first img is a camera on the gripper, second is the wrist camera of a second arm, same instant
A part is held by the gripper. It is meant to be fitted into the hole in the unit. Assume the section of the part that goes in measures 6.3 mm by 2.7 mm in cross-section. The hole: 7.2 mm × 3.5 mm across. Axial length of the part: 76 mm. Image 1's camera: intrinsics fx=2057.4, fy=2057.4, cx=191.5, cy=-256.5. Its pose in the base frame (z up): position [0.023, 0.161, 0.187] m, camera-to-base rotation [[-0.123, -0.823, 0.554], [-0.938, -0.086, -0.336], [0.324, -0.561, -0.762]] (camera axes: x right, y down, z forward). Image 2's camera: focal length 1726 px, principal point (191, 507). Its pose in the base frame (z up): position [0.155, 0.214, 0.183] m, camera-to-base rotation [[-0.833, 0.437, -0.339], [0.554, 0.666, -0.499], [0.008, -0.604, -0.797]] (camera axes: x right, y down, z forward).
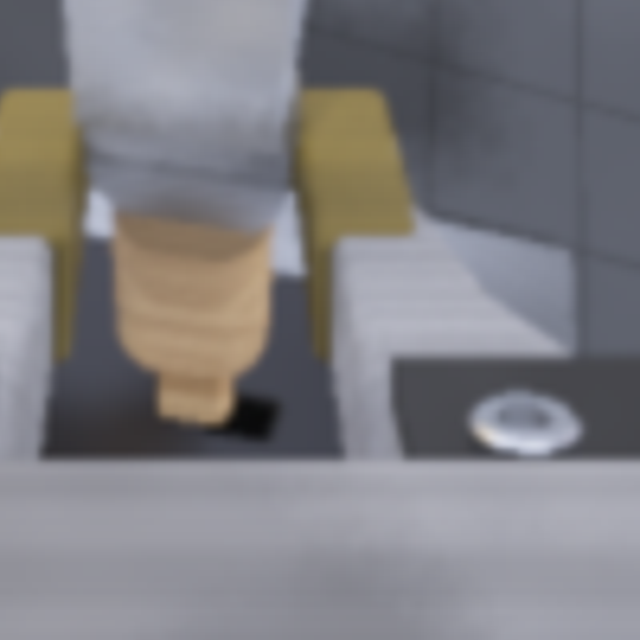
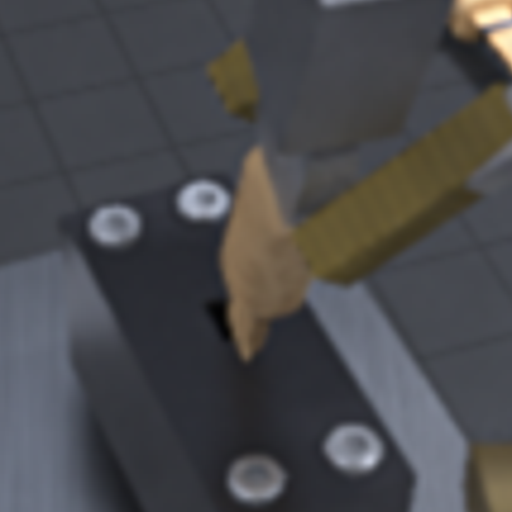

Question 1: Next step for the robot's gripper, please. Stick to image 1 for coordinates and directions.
Swing the part's back end 18.9° right and 3.3° down in the image, pivoting on its tip. Turn it 6.4° counterclockwise, as seen from its back end. Move the part 4.4 mm right. Then slide it straight in.
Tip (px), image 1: (193, 404)
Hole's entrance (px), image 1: (238, 414)
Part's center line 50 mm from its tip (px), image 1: (193, 84)
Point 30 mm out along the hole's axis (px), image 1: (385, 279)
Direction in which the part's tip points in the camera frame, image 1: [0.00, 0.64, 0.77]
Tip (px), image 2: (245, 332)
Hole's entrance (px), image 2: (227, 317)
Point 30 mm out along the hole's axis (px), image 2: (234, 125)
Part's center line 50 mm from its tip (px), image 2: (315, 108)
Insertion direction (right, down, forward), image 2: [-0.01, 0.60, 0.80]
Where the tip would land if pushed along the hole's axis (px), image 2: (245, 340)
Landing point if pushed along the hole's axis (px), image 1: (187, 409)
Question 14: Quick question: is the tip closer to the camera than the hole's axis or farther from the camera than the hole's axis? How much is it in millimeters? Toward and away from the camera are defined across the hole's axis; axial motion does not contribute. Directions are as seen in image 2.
Closer, 3.8 mm
